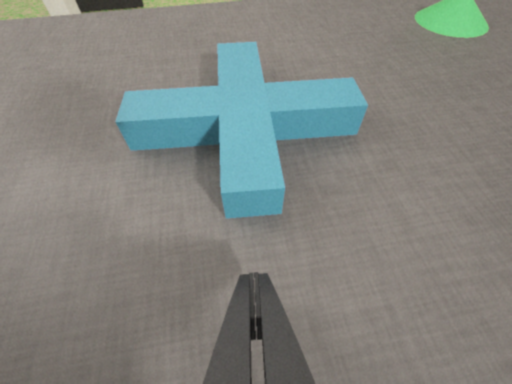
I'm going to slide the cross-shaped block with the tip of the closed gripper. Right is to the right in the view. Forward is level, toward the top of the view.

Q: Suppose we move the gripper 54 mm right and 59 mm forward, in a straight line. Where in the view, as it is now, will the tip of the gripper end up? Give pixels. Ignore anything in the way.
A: (364, 160)

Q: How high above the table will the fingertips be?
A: 14 mm

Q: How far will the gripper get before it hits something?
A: All the way

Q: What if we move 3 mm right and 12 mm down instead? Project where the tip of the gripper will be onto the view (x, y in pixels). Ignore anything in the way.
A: (261, 292)
